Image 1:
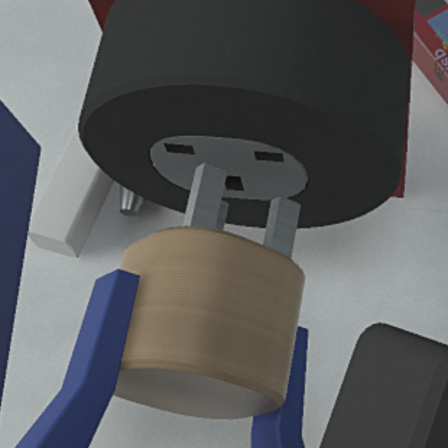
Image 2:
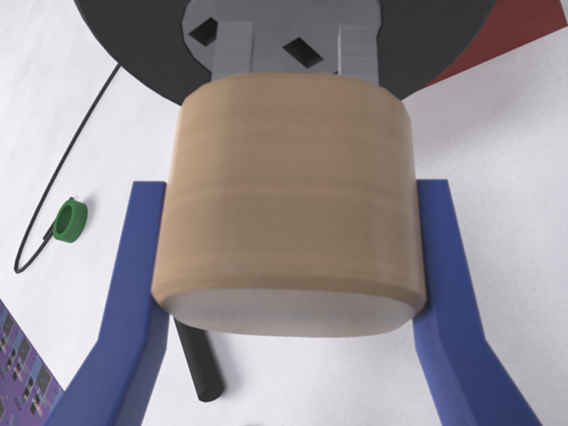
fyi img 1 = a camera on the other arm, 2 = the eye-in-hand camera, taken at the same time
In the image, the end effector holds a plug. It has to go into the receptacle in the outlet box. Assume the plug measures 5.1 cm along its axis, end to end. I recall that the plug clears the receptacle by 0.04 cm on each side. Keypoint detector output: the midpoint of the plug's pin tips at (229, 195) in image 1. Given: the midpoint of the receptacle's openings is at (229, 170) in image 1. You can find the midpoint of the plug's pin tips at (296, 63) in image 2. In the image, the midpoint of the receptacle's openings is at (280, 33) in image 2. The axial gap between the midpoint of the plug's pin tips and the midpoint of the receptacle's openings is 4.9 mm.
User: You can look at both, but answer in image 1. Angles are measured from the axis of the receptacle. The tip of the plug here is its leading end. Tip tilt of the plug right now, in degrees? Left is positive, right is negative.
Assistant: -2°
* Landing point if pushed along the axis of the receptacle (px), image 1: (233, 178)
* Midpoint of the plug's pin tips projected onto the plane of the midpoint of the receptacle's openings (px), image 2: (295, 45)
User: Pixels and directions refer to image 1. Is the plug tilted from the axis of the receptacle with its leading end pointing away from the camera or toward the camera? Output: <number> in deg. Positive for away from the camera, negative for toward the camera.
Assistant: 1
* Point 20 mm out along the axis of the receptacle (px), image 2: (279, 116)
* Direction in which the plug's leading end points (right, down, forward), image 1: [0.11, -0.87, 0.48]
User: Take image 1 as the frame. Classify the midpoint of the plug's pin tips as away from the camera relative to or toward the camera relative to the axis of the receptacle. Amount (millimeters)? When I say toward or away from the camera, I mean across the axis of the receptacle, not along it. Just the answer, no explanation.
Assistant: Away, 4.4 mm
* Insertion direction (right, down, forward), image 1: [0.09, -0.88, 0.46]
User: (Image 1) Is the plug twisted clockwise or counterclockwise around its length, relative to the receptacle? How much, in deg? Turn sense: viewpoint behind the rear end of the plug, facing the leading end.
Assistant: Clockwise, 39°
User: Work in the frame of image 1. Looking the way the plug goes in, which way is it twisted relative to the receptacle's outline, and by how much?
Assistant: Clockwise, 39°
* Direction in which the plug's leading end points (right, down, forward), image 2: [0.04, -0.92, 0.39]
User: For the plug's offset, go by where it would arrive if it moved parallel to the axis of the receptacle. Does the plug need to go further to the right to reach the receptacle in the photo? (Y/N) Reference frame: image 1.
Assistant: N
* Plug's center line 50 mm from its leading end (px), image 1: (188, 389)
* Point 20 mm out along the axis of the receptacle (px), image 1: (215, 243)
